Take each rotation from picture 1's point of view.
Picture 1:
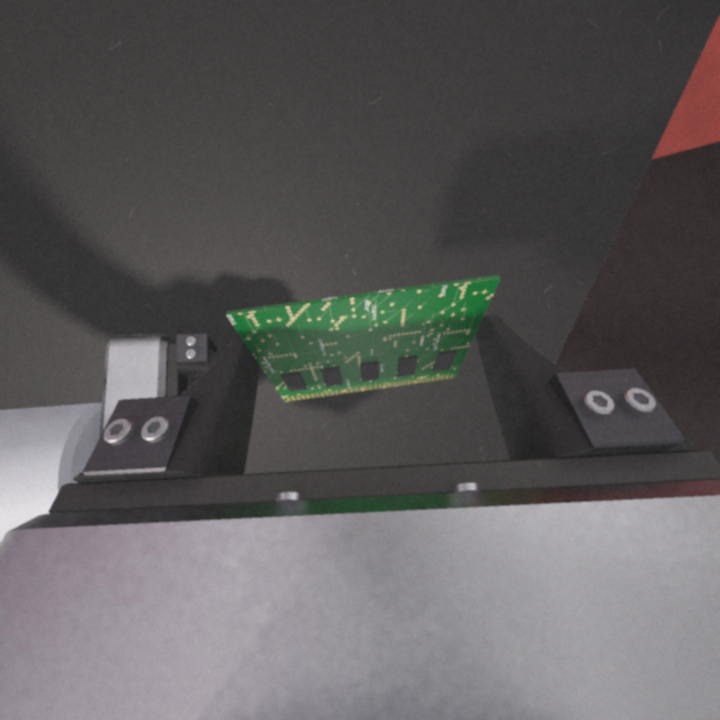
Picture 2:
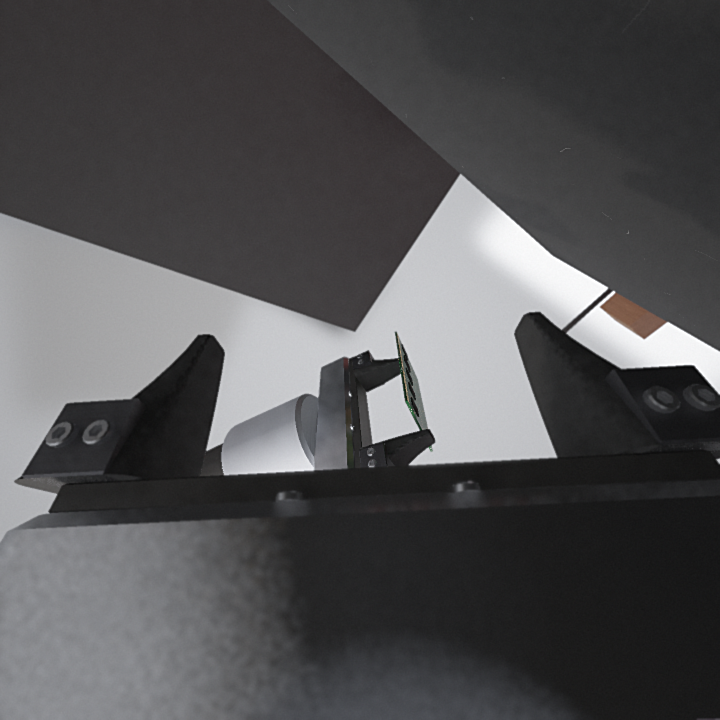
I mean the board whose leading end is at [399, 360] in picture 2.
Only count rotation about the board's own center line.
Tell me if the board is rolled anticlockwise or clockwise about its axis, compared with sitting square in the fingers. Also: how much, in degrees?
Anticlockwise, 5.0°
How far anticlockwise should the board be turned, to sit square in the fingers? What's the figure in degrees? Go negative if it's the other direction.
-5.0
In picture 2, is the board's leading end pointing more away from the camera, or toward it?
Toward
